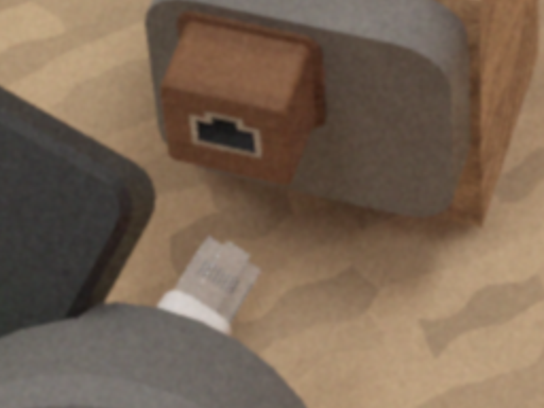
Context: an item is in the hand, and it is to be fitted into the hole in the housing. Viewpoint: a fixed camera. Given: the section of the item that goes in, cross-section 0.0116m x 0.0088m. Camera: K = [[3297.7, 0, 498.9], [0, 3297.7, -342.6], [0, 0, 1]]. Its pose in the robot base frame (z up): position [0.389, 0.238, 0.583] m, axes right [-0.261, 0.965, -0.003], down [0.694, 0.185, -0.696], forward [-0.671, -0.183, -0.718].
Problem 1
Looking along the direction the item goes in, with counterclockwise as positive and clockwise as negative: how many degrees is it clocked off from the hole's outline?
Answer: -23°
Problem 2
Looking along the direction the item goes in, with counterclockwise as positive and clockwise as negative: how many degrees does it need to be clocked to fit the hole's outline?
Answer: 23°
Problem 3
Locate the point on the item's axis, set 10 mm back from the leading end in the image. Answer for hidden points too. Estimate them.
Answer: (205,300)
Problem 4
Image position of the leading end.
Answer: (229,260)
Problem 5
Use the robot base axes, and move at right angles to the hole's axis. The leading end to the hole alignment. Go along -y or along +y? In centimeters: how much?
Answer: -y, 1.3 cm
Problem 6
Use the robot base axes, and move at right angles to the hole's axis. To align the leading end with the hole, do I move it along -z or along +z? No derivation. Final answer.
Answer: -z
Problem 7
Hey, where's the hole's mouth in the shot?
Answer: (225,136)
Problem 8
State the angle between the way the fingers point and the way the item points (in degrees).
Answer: 51°
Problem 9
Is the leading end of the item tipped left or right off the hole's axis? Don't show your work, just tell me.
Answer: right
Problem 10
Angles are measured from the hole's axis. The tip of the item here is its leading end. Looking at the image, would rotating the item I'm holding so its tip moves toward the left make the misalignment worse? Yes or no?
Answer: No
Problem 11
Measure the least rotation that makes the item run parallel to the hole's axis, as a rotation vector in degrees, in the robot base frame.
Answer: [0, 4, 8]
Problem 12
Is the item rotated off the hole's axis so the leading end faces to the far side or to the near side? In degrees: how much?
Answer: far side, 1°
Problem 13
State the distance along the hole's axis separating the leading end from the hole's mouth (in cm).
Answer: 3.4 cm
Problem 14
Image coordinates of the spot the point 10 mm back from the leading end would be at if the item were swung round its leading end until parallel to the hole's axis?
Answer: (212,304)
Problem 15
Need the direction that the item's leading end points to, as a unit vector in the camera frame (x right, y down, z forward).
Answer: [0.39, -0.61, 0.69]
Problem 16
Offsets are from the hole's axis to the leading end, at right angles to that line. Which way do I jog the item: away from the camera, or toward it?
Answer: away
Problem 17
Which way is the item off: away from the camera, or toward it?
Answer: toward
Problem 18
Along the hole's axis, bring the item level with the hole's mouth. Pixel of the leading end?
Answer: (285,116)
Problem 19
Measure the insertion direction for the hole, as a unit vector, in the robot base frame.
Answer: [-1.00, 0.00, 0.00]
